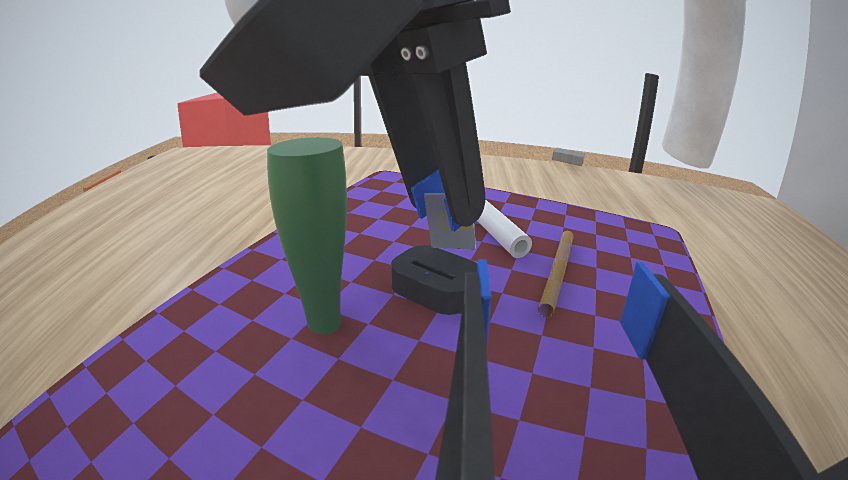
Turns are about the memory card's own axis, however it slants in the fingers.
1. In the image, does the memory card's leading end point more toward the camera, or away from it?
Away

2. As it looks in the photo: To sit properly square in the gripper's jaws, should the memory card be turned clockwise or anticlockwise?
Clockwise
